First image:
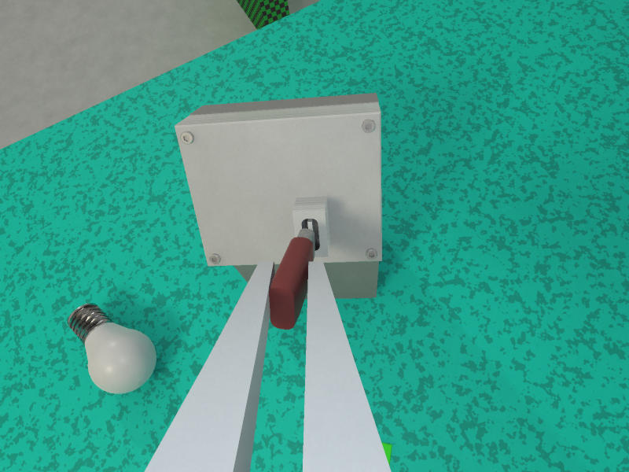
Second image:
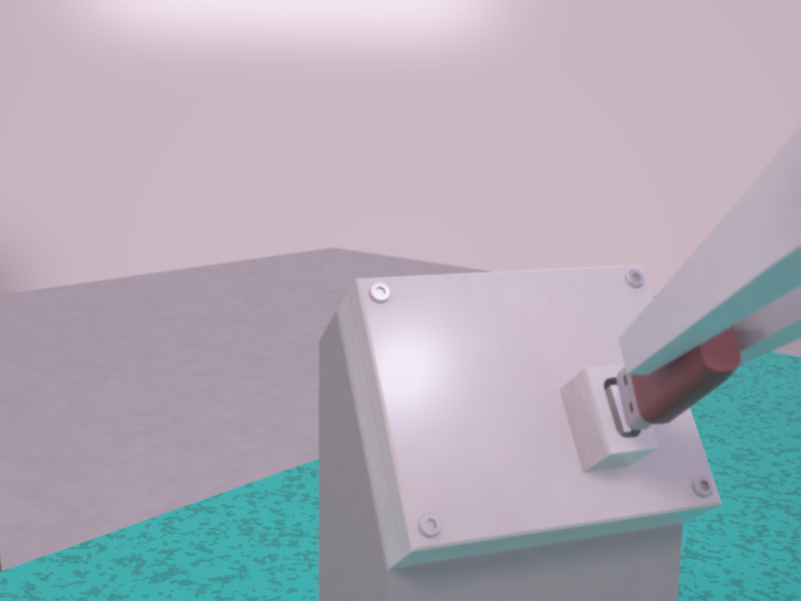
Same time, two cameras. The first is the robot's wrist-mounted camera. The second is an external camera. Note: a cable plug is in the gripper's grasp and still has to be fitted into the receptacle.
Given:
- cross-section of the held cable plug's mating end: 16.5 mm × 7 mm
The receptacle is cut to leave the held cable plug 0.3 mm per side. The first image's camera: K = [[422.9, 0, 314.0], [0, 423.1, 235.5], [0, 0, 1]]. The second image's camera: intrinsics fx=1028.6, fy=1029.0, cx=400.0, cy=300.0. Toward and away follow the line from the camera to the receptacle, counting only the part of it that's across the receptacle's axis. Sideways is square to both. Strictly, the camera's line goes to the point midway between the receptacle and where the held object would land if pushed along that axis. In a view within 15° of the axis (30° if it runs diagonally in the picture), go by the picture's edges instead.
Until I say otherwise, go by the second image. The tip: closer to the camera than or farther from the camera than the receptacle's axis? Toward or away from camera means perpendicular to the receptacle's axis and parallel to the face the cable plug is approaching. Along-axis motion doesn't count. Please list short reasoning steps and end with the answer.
The second image: tip at (633, 399), receptacle at (622, 407)
The first image: tip at (307, 244), receptacle at (310, 235)
Let g be the gap along the axis, d the offset away from the second image's camera, and s the offset downward in the second image
s ≈ 0.1 mm
In the second image it looks 3.4 mm out along the axis: 0.59 g + 0.81 d = 3.4
In the first image it looks 4.4 mm out along the axis: 0.48 g - 0.55 d + 0.68 s = 4.4
Solving: g = 7.5 mm, d = -1.3 mm
So: closer

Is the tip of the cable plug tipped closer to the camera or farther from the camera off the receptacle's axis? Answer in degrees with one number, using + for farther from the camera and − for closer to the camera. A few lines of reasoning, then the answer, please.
If it were straight, the cable plug would be seen about 37° from end-on
It's seen about 31° from end-on
Its back end leans 37 - 31 = 6° closer to the camera, so its tip points farther from the camera
So: 6

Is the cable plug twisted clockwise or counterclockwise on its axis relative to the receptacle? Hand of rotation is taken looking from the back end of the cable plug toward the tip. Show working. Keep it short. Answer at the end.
Across its tip, its midline runs from (626, 370) to (639, 430)
Matched to the receptacle, that would run from (624, 370) to (642, 430)
So it's rolled about 5° clockwise
So: clockwise
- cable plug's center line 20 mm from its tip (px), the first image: (297, 269)
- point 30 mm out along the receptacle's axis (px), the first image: (304, 270)
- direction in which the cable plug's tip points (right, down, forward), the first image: [0.18, -0.49, 0.85]
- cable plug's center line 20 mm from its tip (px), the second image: (665, 372)
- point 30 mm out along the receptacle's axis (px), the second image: (681, 363)
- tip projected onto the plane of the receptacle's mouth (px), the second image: (619, 409)
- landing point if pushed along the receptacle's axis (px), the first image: (308, 236)
